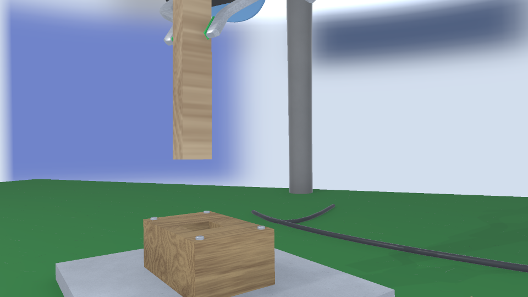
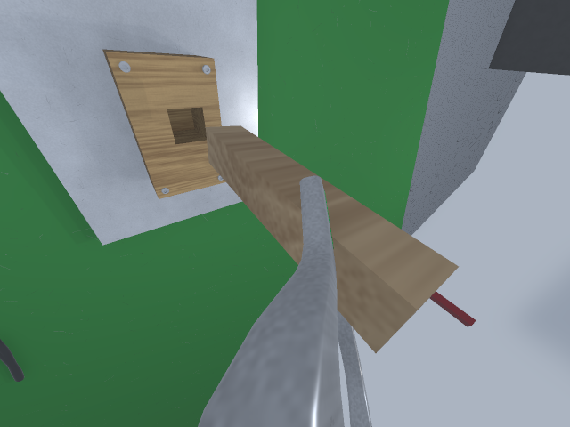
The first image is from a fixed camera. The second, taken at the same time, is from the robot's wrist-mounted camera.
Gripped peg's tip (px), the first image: (192, 159)
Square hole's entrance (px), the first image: (201, 225)
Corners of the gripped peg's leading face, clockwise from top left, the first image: (172, 159), (199, 159), (211, 159), (183, 159)
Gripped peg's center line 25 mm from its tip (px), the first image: (192, 118)
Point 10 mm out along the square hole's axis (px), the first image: (201, 209)
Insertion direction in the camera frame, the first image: [0.01, 1.00, 0.00]
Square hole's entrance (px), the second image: (188, 125)
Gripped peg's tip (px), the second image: (224, 144)
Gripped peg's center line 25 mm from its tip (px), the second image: (246, 163)
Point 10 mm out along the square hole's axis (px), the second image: (193, 130)
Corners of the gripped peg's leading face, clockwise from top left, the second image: (205, 127), (240, 125), (240, 158), (209, 162)
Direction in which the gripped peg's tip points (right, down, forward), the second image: [-0.57, -0.54, 0.62]
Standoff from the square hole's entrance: 41.4 mm
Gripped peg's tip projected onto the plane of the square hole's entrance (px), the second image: (198, 123)
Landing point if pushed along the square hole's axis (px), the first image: (193, 227)
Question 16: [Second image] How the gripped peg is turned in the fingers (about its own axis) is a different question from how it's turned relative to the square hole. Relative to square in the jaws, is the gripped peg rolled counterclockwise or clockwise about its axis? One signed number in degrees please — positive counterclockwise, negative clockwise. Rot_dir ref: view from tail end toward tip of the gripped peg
-30
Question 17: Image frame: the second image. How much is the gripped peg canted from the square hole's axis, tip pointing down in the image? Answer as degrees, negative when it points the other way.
-1
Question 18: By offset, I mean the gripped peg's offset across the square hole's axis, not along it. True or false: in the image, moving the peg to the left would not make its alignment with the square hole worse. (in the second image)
True
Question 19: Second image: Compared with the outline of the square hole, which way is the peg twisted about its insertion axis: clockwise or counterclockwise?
It's twisted clockwise.
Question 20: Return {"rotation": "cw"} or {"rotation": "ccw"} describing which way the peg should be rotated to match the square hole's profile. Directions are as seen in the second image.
{"rotation": "ccw"}
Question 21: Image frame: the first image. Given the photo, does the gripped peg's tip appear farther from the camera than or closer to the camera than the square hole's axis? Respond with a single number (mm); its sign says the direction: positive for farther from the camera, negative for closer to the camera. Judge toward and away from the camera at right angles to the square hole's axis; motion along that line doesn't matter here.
-3.2
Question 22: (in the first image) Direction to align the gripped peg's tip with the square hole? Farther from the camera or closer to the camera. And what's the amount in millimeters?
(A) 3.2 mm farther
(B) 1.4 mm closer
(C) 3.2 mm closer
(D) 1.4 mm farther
A
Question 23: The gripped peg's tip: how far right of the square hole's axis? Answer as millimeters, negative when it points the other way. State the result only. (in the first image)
-5.2
